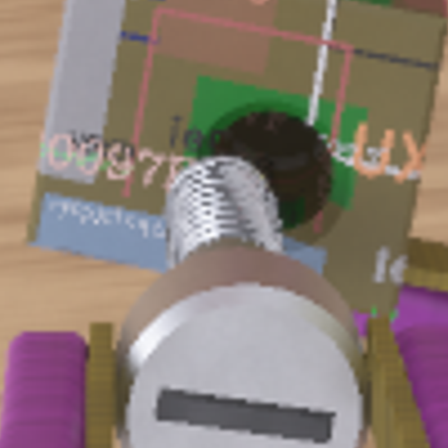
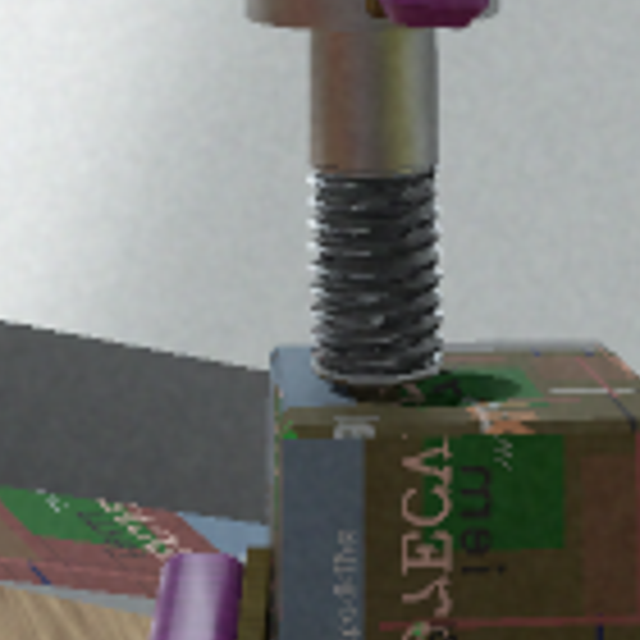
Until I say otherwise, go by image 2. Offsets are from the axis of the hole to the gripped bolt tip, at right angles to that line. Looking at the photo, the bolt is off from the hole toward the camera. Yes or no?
No
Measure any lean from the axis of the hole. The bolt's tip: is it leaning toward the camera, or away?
away
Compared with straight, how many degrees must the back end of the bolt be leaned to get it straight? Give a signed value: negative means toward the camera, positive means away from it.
+7°
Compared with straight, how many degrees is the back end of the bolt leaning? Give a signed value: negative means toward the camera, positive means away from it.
-7°
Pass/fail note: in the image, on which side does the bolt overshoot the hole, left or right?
Left
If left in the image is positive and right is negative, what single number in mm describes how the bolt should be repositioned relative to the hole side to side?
-4 mm
